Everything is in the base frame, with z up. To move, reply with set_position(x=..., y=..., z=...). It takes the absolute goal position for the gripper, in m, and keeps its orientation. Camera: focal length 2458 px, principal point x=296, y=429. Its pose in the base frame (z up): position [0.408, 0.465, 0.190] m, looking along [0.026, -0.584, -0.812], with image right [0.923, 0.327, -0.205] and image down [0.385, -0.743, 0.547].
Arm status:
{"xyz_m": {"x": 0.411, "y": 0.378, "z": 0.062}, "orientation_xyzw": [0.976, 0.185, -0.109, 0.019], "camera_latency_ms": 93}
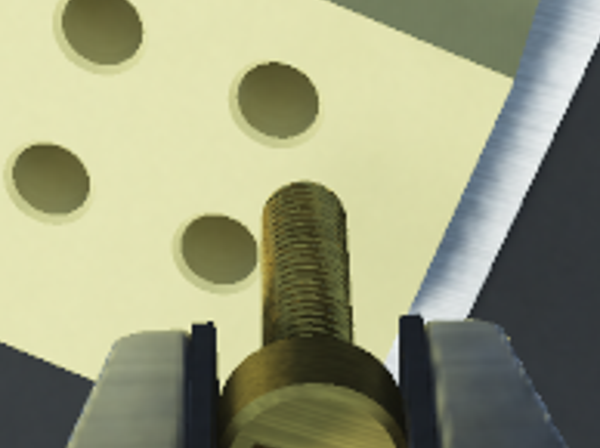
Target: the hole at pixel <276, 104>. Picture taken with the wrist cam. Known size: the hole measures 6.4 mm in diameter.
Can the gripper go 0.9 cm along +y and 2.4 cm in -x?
set_position(x=0.387, y=0.387, z=0.062)
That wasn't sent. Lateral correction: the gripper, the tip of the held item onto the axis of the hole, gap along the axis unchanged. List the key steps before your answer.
Now at {"x": 0.411, "y": 0.378, "z": 0.062}
Move by {"x": -0.005, "y": -0.003, "z": 0.000}
x: 0.411 - 0.005 = 0.406
y: 0.378 - 0.003 = 0.375
z: 0.062 + 0.000 = 0.062
So: set_position(x=0.406, y=0.375, z=0.062)
